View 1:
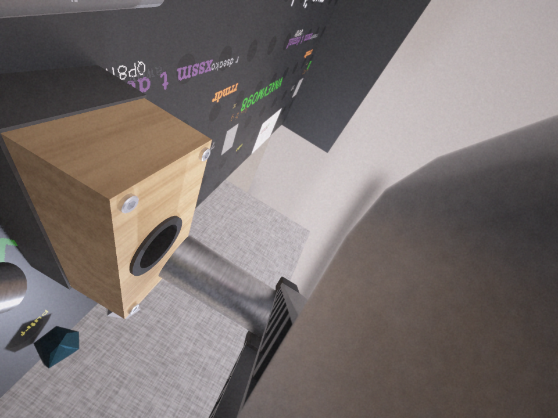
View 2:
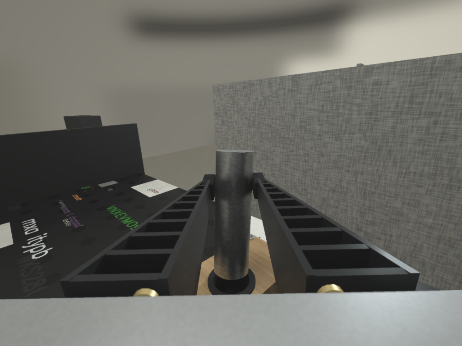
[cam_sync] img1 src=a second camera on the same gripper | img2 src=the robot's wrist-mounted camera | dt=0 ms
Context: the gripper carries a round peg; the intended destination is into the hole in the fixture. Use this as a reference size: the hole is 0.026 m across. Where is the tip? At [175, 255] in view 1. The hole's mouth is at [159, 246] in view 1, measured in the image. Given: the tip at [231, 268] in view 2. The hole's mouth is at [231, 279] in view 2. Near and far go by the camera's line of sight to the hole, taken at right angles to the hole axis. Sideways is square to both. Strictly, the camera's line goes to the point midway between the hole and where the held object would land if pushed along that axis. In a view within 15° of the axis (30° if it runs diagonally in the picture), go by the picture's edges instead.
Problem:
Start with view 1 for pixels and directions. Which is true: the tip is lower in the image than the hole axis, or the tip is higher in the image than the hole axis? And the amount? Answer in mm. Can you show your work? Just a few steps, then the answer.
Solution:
Tip at [175, 255], hole at [159, 246]
Gap along the axis ≈ 9.0 mm
Pushed straight in, it lands at [160, 245]
Its miss has a component of 0.1 px up in the image
Scale that way ≈ 2.11 px/mm
Offset = 0.1 / 2.11 = 0.0 mm
=> 0.0 mm
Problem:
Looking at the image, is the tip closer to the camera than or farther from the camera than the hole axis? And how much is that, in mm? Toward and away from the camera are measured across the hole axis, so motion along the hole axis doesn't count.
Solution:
farther, 0.1 mm
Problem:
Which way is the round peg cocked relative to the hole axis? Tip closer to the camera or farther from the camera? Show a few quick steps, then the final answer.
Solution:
If it were straight, the round peg would be seen about 76° from end-on
It's seen about 84° from end-on
Its back end leans 84 - 76 = 8° farther from the camera, so its tip points closer to the camera
=> closer
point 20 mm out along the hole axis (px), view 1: [193, 266]
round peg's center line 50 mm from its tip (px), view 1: [254, 304]
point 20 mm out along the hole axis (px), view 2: [230, 255]
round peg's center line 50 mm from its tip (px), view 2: [233, 201]
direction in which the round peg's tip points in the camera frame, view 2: [-0.03, 0.99, 0.16]
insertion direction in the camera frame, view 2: [0.04, 0.95, 0.30]
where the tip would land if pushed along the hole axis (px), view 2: [231, 279]
